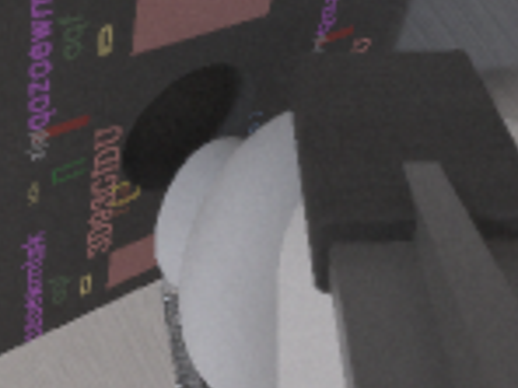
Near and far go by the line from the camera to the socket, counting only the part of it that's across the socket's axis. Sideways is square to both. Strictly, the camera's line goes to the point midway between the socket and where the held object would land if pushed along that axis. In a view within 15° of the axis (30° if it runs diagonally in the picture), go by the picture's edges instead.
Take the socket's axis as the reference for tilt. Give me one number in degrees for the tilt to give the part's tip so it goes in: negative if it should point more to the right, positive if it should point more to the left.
-20.6°
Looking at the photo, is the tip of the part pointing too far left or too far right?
It's pointing too far left.
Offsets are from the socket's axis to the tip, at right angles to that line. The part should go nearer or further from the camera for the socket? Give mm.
Nearer, 2.7 mm.
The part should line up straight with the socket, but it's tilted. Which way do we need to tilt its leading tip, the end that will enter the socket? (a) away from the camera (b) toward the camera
b
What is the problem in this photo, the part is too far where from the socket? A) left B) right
A
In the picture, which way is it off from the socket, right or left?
left
